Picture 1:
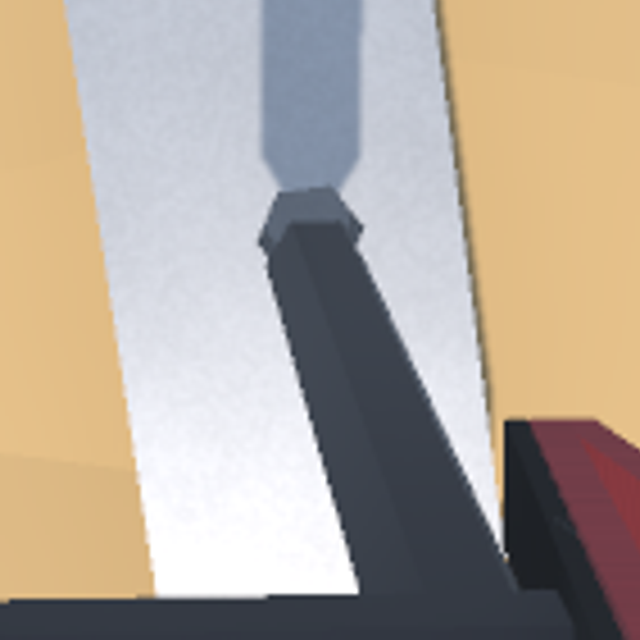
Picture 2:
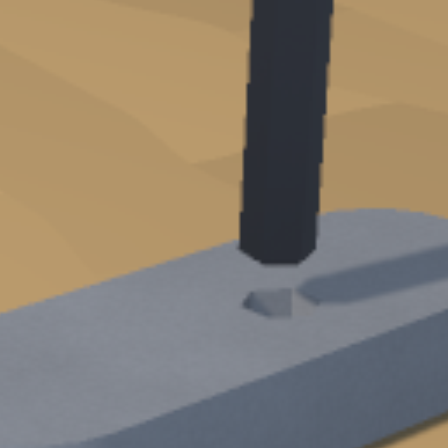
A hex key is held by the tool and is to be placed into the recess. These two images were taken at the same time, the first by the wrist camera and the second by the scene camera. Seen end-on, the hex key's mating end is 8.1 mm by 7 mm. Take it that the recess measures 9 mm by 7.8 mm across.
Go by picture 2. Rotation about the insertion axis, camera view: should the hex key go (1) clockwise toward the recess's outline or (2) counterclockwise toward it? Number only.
2
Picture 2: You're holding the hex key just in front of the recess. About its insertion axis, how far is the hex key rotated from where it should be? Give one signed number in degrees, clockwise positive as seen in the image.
+8°
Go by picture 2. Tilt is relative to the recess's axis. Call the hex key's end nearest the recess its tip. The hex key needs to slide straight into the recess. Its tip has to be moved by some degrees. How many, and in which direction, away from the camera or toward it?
2 degrees, toward the camera.
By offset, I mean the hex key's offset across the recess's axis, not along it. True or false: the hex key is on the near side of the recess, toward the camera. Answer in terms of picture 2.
True
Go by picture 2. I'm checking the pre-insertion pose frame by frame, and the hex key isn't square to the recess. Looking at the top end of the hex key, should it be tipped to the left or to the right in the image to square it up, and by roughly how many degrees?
To the left, about 2°
